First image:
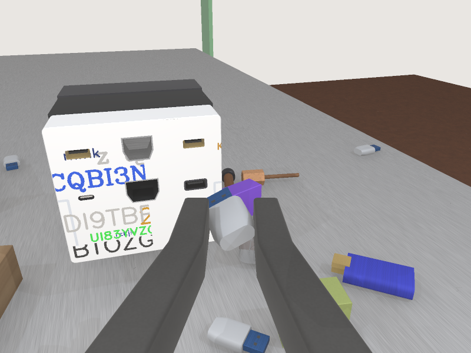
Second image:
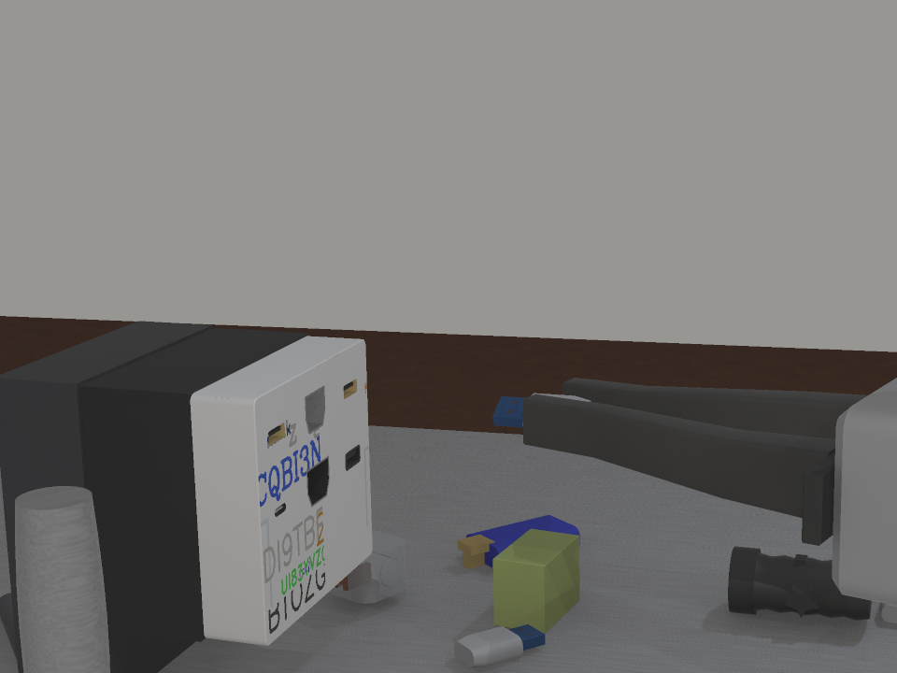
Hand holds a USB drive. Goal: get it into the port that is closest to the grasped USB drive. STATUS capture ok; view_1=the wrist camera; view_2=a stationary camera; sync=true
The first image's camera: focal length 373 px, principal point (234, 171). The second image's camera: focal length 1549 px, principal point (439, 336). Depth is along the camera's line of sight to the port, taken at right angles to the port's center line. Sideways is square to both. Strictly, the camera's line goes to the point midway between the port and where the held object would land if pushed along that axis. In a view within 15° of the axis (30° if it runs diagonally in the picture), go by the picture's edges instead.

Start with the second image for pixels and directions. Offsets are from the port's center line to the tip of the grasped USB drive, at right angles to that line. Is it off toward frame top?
No

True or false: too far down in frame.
True

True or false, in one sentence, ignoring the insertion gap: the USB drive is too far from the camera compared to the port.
True, it is too far from the camera.

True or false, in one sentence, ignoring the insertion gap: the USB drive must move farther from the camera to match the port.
False, it must not move farther from the camera.

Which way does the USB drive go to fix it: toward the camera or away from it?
Toward the camera, 2.3 mm.
